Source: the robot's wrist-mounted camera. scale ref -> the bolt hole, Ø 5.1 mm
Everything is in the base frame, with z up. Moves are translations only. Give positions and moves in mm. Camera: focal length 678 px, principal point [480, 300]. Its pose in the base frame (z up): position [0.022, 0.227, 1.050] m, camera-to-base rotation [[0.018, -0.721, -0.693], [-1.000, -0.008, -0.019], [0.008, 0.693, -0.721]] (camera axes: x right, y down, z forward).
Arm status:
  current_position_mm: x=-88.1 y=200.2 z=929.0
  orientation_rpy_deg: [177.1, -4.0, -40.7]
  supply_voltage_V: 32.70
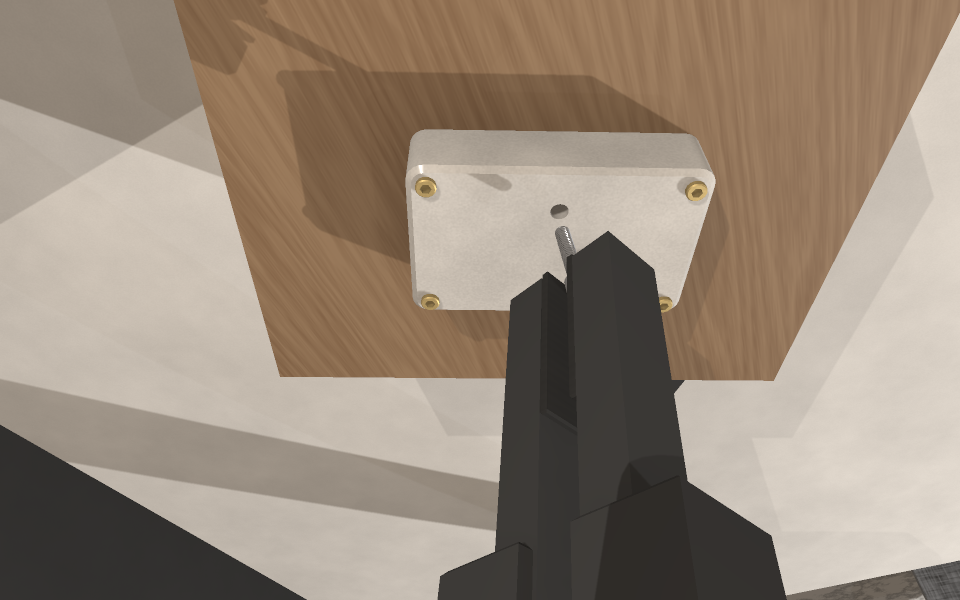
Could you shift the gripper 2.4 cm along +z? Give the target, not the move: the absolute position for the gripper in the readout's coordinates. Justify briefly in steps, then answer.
Now at x=-88.1 y=200.2 z=929.0
Move by x=0.0 y=0.0 z=24.0
x: -88.1 + 0.0 = -88.1
y: 200.2 + 0.0 = 200.2
z: 929.0 + 24.0 = 953.0
Answer: x=-88.1 y=200.2 z=953.0
